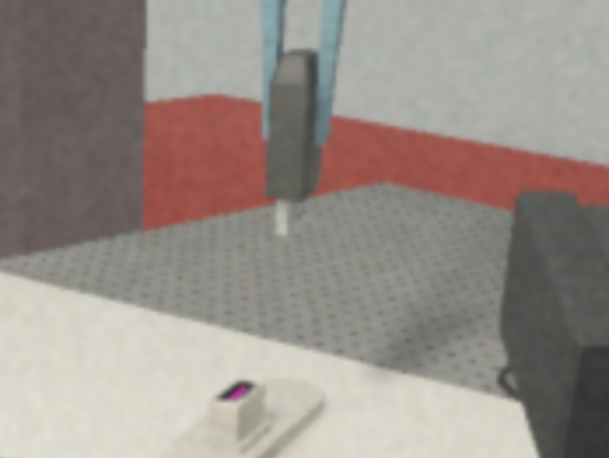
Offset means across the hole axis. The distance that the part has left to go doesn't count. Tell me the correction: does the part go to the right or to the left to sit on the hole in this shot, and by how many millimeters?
To the left, 11 millimeters
